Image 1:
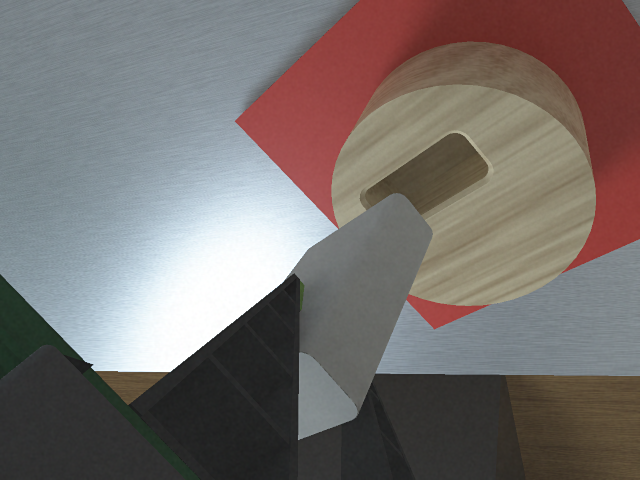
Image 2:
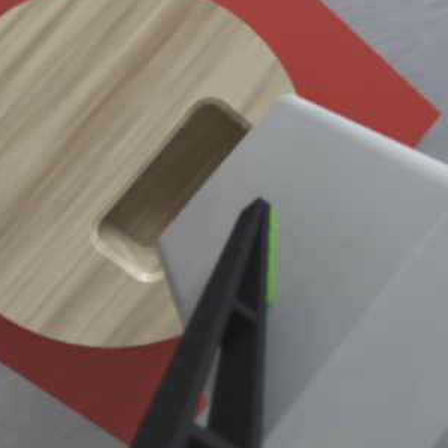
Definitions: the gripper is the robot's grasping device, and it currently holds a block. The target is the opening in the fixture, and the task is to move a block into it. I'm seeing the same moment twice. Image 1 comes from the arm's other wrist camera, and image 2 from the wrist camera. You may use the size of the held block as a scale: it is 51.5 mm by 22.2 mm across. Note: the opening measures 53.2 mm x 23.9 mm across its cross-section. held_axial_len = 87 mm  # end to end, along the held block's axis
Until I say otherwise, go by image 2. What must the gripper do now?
Swing the block's back end 5° to the left and 5° toward the top of the picture, pivoting on its tip. Move the block 14.7 mm to the left and 5.9 mm toward the bottom of the picture. Then guide it straight in.
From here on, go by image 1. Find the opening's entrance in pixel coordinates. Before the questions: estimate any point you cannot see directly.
(422, 185)
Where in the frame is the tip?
(365, 245)
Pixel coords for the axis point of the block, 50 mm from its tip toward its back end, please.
(317, 324)
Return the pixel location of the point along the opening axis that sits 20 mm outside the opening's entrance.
(415, 211)
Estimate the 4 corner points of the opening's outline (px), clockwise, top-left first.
(359, 196), (457, 130), (493, 174), (393, 233)
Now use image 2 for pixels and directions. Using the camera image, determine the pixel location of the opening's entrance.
(181, 189)
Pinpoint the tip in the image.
(251, 193)
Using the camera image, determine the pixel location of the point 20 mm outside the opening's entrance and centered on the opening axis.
(185, 203)
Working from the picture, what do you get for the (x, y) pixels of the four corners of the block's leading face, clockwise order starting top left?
(286, 86), (347, 141), (216, 298), (147, 249)
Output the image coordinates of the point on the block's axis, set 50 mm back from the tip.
(318, 267)
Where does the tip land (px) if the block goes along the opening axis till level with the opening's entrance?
(229, 167)
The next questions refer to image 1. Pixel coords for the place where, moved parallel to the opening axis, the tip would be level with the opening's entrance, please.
(387, 190)
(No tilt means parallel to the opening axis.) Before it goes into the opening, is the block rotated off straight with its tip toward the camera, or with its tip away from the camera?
It's rotated with its tip away from the camera.
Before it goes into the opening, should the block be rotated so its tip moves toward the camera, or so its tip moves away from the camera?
It should be rotated so its tip moves toward the camera.
